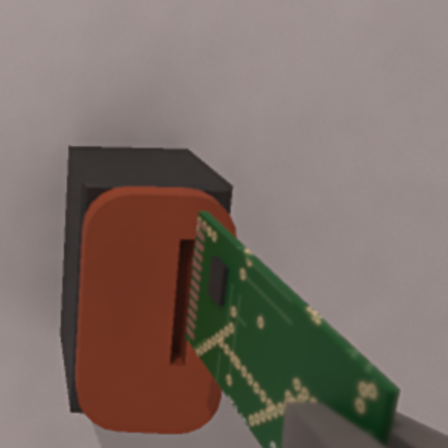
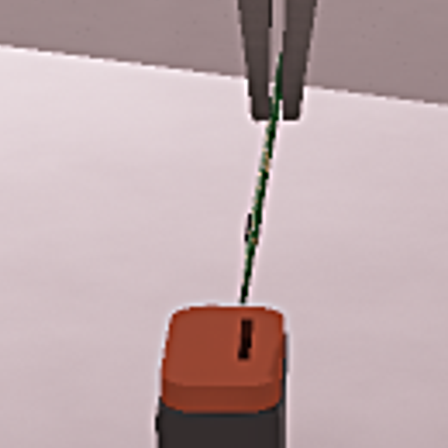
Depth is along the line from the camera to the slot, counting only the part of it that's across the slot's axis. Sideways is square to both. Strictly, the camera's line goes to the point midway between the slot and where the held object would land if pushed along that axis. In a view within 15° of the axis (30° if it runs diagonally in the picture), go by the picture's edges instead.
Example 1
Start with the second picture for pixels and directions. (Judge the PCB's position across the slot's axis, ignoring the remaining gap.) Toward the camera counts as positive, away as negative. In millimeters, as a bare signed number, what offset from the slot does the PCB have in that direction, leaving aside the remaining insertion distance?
-10.4
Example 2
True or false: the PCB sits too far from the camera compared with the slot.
True
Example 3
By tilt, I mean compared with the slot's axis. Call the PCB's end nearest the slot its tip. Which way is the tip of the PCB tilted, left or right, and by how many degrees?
Left, 8 degrees
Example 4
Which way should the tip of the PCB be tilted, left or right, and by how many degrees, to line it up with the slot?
Right, 8 degrees
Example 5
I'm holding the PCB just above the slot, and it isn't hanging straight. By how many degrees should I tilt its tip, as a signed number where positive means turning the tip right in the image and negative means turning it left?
8°
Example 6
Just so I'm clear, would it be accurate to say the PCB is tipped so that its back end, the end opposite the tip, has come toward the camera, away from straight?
Yes
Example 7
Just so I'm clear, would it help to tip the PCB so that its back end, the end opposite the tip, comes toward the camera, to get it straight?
No
